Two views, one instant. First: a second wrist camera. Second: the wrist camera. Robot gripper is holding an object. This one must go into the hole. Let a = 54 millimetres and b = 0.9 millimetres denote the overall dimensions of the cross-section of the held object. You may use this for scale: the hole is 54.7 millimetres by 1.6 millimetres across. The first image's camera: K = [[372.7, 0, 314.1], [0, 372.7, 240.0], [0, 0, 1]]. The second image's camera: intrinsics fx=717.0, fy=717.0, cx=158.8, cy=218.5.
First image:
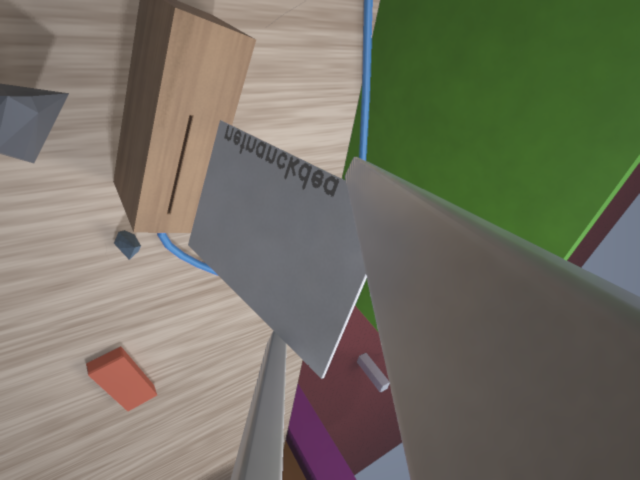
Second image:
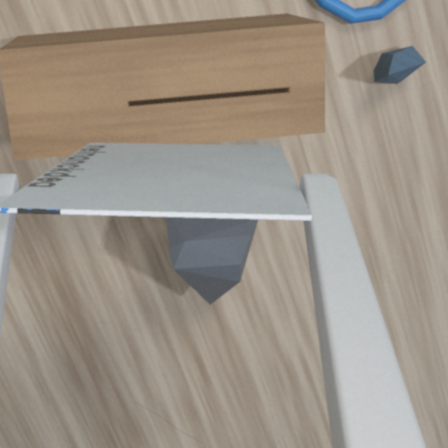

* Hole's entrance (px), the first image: (179, 167)
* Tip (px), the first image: (203, 185)
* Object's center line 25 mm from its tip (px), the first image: (236, 209)
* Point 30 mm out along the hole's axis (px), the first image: (199, 198)
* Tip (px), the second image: (184, 145)
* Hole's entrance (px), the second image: (209, 97)
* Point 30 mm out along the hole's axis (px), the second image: (221, 113)
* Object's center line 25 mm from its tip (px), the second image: (177, 158)
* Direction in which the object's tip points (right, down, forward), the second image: [0.10, -0.23, 0.97]
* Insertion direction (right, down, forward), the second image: [-0.06, -0.32, 0.94]
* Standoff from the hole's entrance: 42.7 mm
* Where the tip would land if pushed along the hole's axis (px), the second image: (172, 116)
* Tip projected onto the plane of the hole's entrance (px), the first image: (173, 142)
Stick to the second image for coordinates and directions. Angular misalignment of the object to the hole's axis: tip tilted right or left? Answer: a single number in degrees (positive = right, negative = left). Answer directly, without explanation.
9
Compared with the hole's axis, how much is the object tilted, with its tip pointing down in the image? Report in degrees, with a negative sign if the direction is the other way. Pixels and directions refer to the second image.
5
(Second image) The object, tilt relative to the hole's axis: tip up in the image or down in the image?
Down
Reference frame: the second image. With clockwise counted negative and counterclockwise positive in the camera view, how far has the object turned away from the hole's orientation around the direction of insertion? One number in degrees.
-4°
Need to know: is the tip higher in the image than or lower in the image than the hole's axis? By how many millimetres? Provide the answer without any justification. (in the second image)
6.6 mm lower
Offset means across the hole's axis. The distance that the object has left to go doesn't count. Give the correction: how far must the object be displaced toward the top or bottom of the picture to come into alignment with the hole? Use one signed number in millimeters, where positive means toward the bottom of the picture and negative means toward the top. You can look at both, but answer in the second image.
-6.6 mm
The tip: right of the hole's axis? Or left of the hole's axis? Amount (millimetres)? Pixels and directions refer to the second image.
12.4 mm left
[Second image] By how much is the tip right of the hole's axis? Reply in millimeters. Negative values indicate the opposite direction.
-12.4
